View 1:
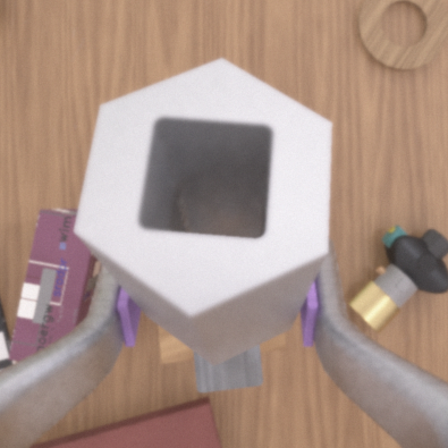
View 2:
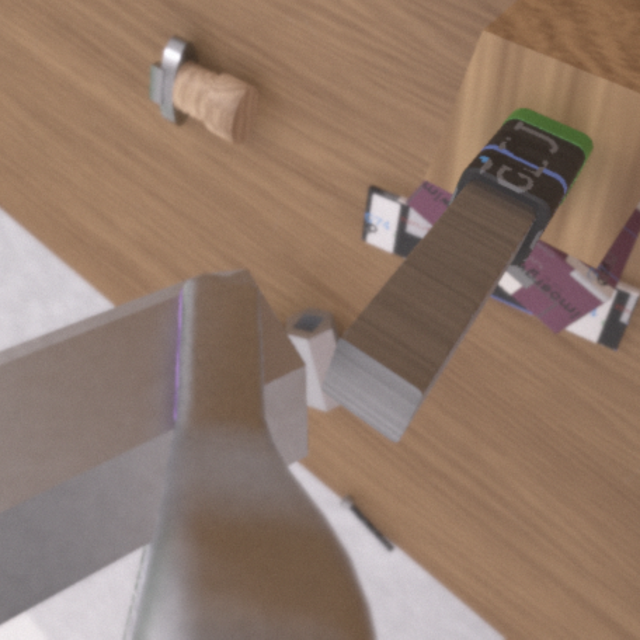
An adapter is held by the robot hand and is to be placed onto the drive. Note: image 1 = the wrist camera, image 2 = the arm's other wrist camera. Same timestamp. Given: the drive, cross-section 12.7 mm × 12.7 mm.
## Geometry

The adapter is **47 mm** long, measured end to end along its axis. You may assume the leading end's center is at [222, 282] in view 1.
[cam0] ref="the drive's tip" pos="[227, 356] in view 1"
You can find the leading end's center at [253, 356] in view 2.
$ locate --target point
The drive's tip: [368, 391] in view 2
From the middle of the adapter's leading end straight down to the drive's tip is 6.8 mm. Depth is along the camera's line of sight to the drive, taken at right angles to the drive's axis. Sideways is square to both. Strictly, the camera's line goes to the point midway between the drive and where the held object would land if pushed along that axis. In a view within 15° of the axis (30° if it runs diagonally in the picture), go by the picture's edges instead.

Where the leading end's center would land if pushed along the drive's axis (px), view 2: [280, 328]
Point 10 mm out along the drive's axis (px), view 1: [229, 371]
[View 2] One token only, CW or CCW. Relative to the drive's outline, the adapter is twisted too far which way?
CW
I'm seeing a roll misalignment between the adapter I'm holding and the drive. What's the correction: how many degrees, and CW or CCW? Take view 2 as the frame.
11° CCW
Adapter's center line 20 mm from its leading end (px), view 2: [124, 416]
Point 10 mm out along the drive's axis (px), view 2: [332, 441]
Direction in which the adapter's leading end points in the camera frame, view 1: [0.00, 0.39, 0.92]
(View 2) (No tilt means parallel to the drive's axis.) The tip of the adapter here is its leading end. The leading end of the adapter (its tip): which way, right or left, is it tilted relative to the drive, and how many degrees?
Right, 20°
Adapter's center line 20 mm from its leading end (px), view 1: [218, 250]
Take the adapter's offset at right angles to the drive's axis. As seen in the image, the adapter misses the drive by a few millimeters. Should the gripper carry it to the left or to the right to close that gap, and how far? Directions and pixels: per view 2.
To the right, 14.8 mm
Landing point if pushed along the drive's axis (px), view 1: [221, 277]
